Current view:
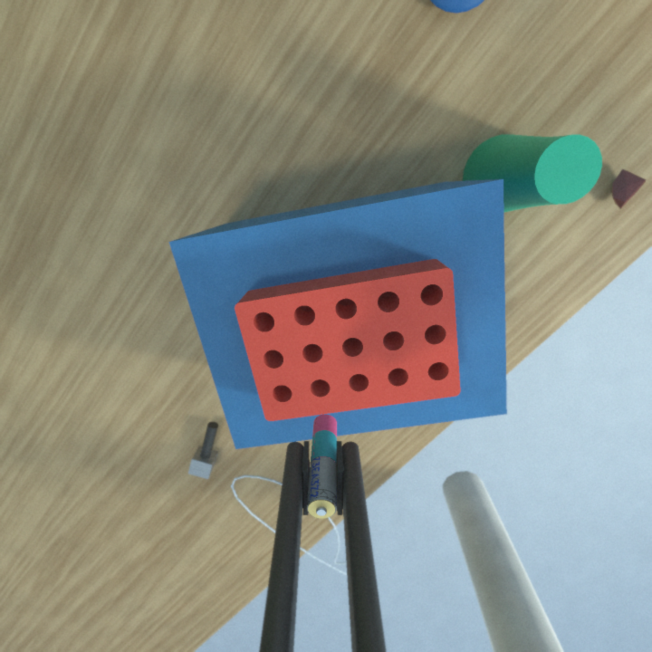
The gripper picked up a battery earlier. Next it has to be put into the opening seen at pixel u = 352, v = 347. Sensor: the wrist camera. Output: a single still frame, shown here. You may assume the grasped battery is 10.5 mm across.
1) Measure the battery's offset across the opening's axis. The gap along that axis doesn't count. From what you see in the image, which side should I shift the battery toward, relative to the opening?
The right
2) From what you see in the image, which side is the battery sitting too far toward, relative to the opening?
The left
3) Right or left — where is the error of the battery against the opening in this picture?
Left
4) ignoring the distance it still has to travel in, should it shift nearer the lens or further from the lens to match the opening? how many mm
nearer the lens, 17 mm
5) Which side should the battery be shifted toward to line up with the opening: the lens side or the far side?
the lens side
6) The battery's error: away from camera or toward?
Away from the camera.
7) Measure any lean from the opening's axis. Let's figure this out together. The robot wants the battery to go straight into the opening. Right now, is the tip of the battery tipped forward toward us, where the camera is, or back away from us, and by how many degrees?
Forward toward us, 6 degrees.
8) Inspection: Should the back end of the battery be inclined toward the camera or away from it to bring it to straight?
The back end should be inclined 6° toward the camera.
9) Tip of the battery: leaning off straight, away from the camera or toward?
Toward
